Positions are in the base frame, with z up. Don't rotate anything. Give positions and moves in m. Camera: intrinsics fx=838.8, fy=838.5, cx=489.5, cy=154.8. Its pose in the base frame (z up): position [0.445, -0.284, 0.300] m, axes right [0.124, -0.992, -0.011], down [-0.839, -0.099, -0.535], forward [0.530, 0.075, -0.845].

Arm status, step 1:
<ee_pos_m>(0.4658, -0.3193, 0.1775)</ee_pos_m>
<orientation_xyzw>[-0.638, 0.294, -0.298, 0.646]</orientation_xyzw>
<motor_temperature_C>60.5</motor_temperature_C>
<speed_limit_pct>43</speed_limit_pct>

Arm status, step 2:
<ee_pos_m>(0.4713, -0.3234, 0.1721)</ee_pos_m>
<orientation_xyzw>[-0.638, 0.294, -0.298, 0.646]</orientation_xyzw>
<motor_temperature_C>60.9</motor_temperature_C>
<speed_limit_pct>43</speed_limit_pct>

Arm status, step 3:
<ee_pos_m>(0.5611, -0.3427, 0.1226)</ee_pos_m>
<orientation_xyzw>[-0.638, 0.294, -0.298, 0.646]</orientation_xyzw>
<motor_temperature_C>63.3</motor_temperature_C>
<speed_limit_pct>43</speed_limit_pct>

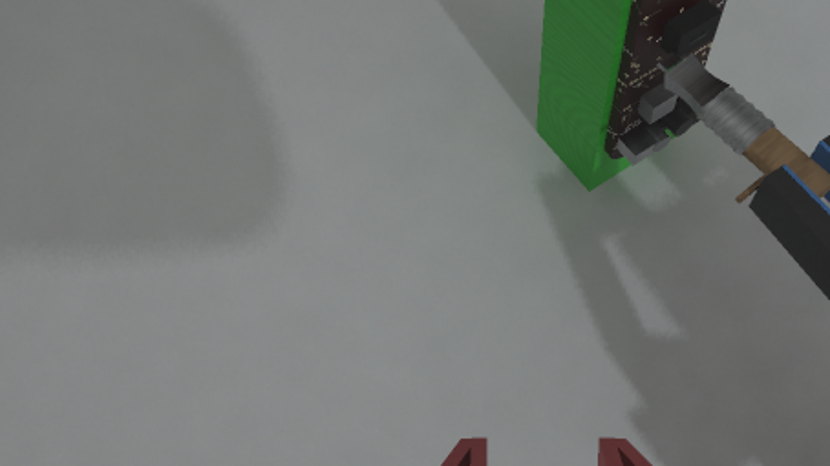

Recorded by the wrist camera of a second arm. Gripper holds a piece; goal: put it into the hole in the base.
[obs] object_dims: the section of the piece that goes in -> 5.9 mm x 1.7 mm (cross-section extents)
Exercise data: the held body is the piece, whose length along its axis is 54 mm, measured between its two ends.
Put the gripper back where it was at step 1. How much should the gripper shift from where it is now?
(-0.0953, 0.0234, 0.0549)
